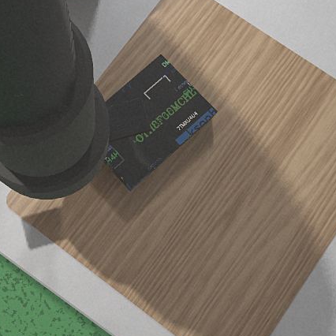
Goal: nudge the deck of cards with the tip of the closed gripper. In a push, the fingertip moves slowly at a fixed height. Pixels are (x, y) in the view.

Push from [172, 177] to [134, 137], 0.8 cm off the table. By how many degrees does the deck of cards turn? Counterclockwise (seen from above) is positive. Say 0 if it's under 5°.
-30
